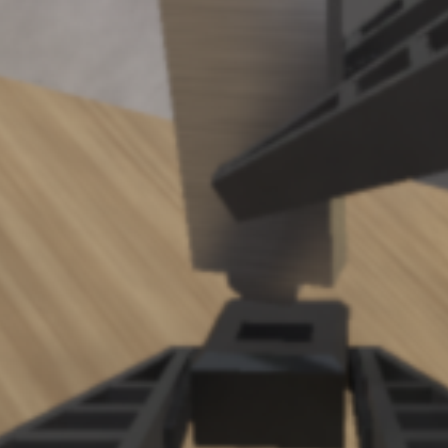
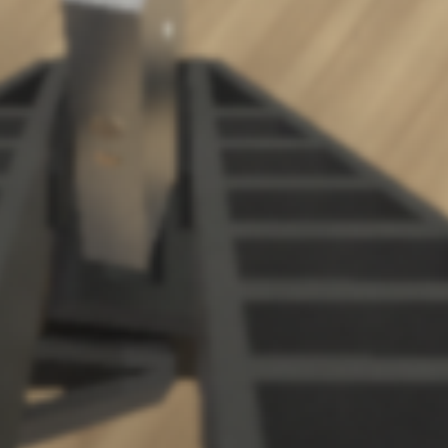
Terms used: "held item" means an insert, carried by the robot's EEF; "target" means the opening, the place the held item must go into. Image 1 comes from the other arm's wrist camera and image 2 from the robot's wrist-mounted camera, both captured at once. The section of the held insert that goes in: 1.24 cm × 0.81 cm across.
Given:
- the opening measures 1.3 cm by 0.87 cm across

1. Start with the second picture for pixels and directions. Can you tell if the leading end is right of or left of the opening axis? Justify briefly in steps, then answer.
Leading end at (137,210), opening at (135,241)
Gap along the axis ≈ 7.3 mm
Pushed straight in, it lands at (125,237)
Its miss has a component of 10.0 px left
Scale that way ≈ 6.84 px/mm
Offset = 10.0 / 6.84 = 1.5 mm
=> Left

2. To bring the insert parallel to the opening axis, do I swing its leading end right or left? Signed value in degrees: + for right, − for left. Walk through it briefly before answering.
Leading end at (137,210)
30 mm back along its center line: (133,73)
If it were straight, that would be at (193,81)
The difference has a component of 58.2 px left
At about 8.05 px/mm, that's 58.2 / 8.05 = 7.2 mm
Its back end leans asin(7.2 / 30) = 14° that way, so its leading end points right
=> -14

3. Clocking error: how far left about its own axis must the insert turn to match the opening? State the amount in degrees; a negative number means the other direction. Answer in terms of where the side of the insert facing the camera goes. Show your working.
Across its leading end, its midline runs from (118,207) to (155,214)
Matched to the opening, that would run from (118,211) to (156,210)
So it's rolled about 13° left
=> -13

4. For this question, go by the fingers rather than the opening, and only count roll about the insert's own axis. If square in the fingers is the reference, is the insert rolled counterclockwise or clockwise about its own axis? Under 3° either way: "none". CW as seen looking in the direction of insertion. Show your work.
Across its leading end, its midline runs from (118,207) to (155,214)
Square in the fingers, that would run from (118,210) to (156,210)
So it's rolled about 13° clockwise
=> Clockwise
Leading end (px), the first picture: (271,294)
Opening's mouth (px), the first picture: (275,331)
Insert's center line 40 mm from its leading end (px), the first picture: (255,62)
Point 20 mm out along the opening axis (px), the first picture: (274,219)
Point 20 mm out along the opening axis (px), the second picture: (169,164)
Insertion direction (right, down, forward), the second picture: [-0.24, 0.70, 0.67]
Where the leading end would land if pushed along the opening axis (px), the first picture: (272,334)
